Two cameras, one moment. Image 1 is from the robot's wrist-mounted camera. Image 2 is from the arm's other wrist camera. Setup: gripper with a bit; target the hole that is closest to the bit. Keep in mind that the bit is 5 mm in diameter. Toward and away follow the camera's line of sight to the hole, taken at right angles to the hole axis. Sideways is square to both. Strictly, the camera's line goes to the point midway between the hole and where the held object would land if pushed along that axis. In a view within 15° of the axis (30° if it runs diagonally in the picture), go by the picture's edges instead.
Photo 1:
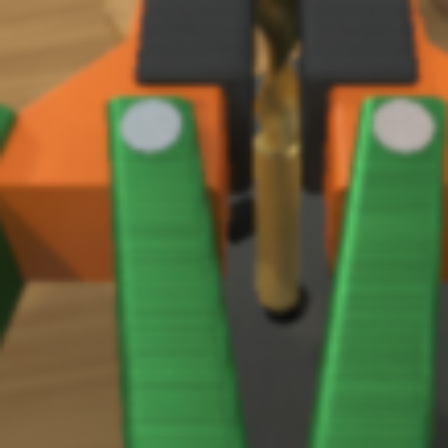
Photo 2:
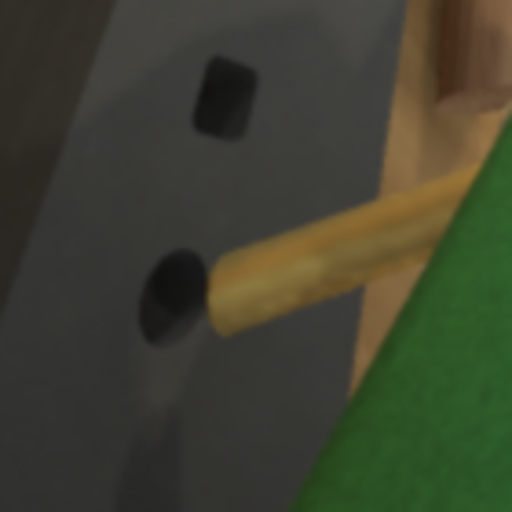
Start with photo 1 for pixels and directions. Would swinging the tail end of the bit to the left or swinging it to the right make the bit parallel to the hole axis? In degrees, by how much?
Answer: 12 deg left
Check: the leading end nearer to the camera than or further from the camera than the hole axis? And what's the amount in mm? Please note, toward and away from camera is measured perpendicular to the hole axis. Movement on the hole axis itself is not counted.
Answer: 1.1 mm nearer
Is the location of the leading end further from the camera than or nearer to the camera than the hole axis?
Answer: Nearer
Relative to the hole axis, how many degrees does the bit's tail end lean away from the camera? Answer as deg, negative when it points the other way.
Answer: 12
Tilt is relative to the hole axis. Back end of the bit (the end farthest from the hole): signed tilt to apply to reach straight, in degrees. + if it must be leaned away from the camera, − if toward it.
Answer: -12°
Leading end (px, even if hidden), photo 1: [278, 295]
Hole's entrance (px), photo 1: [286, 302]
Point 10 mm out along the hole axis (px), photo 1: [274, 264]
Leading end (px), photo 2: [219, 296]
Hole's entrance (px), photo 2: [174, 297]
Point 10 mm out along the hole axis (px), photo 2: [300, 264]
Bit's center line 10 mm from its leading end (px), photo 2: [368, 242]
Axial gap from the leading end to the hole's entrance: 4.6 mm
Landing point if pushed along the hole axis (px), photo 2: [161, 312]
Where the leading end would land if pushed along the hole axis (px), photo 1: [283, 312]
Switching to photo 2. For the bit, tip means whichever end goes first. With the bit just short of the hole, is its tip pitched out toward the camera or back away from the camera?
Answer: Out toward the camera
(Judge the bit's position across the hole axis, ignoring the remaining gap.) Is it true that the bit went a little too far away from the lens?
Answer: No
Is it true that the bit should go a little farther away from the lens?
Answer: Yes
